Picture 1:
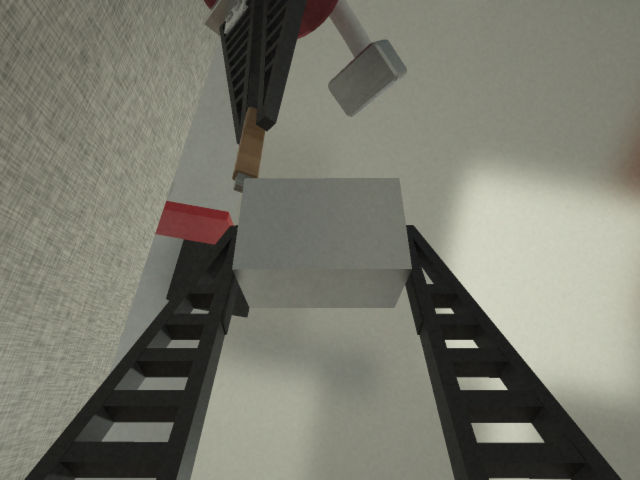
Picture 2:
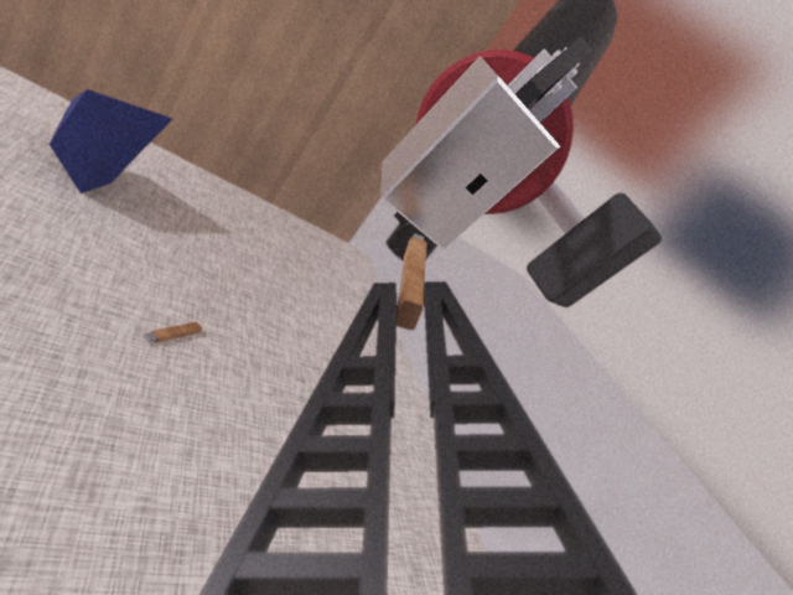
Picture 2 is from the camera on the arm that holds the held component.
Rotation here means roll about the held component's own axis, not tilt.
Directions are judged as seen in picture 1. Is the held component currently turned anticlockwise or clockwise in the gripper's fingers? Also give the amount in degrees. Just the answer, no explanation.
18° anticlockwise

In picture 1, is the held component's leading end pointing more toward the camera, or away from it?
Toward

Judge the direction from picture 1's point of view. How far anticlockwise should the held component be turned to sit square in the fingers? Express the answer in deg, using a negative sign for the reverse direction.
-18

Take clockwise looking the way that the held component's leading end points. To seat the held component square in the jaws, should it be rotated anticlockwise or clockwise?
Anticlockwise

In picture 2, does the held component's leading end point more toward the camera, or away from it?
Away
